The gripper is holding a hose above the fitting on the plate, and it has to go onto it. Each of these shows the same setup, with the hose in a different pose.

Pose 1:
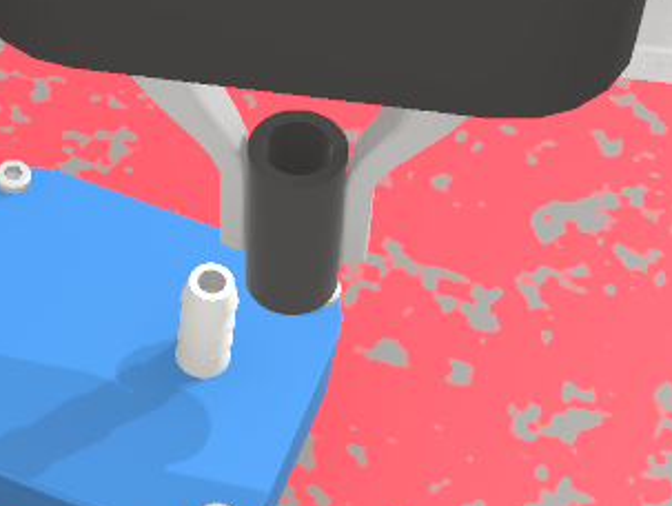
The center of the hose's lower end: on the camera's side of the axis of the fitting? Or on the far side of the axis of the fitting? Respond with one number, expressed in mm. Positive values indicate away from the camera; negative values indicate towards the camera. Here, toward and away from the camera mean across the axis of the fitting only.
-5
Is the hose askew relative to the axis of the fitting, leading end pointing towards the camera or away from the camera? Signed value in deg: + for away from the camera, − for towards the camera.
0
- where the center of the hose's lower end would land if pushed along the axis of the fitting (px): (283, 321)

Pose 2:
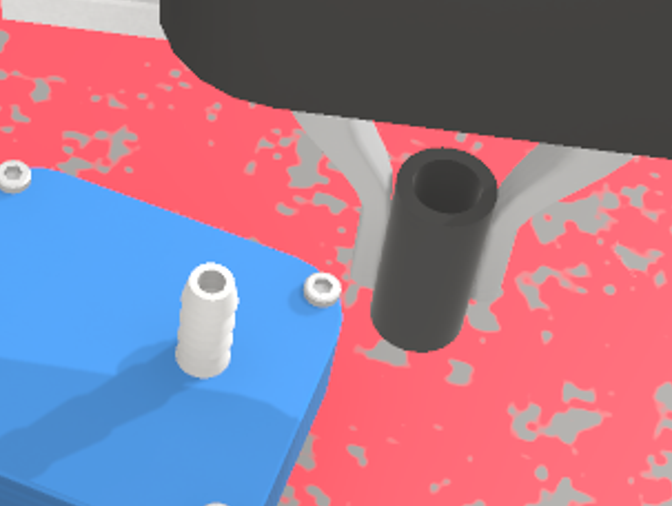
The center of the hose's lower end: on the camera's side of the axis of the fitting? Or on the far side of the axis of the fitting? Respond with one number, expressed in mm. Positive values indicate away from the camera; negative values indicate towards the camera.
-6
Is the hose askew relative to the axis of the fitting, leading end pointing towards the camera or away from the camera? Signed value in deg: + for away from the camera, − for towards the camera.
-1
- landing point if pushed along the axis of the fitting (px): (405, 353)

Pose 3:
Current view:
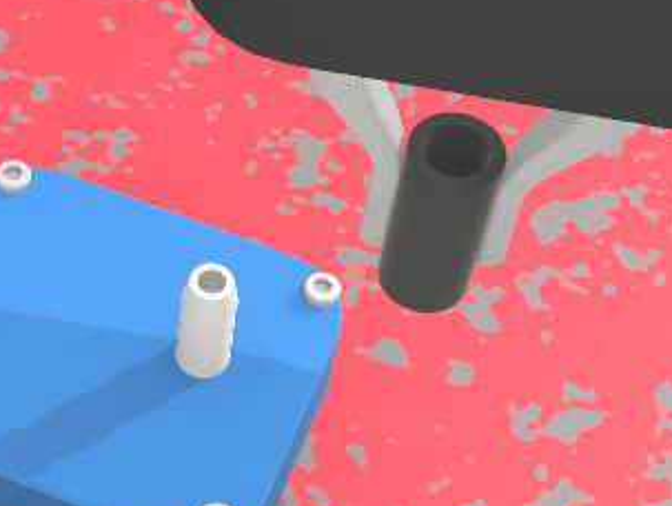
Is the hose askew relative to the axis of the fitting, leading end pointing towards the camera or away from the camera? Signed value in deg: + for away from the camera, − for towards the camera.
0
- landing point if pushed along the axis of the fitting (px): (414, 307)

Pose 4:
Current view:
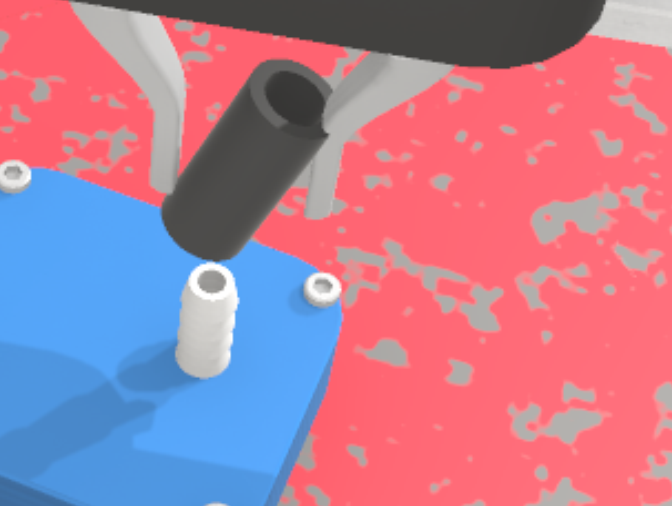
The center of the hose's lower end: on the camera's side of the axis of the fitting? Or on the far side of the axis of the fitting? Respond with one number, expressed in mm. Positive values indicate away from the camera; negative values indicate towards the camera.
-2
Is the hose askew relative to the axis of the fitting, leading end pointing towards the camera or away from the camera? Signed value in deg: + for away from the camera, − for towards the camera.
-3
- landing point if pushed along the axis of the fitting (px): (195, 290)

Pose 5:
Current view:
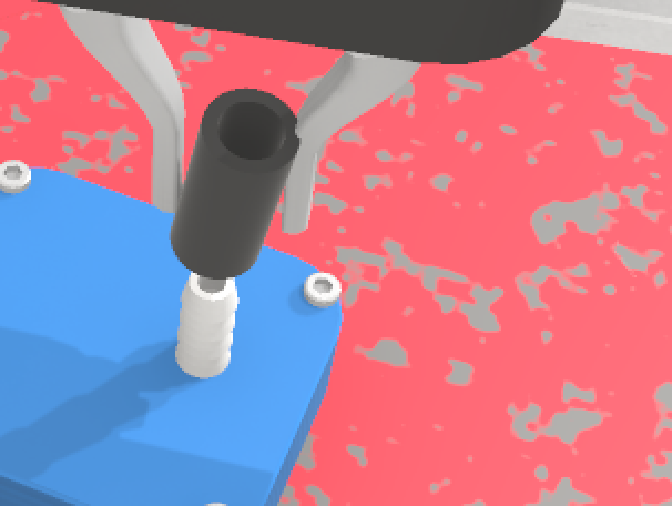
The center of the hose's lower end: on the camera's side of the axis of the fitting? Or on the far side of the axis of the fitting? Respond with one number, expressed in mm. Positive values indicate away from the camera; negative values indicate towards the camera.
-1
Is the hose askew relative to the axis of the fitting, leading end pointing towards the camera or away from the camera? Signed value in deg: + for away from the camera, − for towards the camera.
6
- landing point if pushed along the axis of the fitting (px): (209, 288)

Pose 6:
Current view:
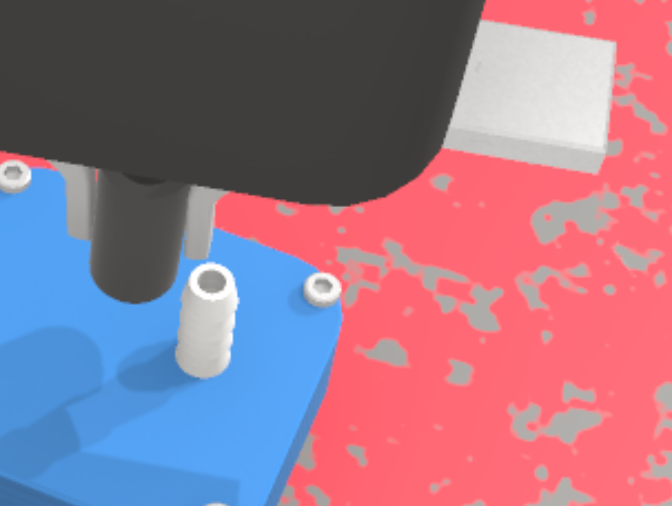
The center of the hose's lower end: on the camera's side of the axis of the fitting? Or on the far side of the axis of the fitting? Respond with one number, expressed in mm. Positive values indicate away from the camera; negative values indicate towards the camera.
1
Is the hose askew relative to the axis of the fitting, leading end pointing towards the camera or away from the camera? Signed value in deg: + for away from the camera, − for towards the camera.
5
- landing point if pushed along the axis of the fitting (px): (133, 268)

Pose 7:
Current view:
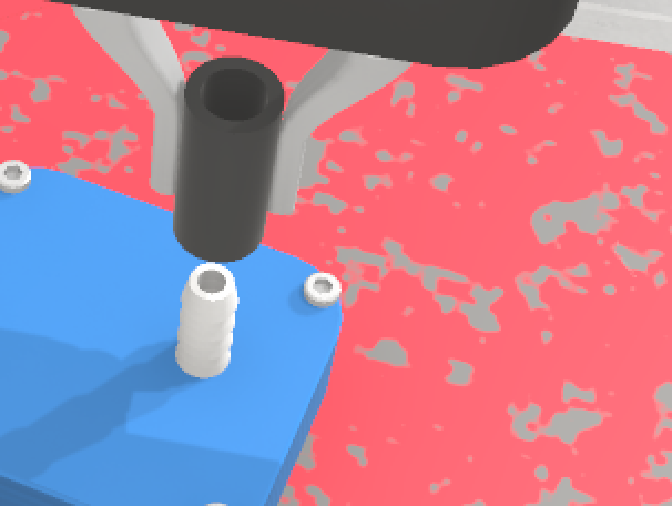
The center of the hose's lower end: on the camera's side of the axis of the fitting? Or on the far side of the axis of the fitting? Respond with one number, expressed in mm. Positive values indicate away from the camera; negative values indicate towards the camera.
0
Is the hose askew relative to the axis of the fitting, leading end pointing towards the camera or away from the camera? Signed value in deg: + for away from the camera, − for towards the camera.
0
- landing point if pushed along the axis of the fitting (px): (211, 281)

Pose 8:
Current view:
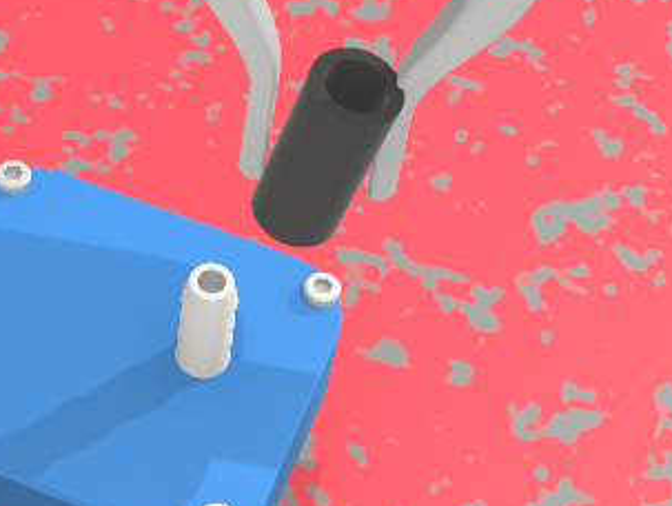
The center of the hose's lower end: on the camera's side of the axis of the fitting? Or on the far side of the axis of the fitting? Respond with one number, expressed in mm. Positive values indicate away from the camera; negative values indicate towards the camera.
5
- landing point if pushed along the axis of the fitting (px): (285, 265)
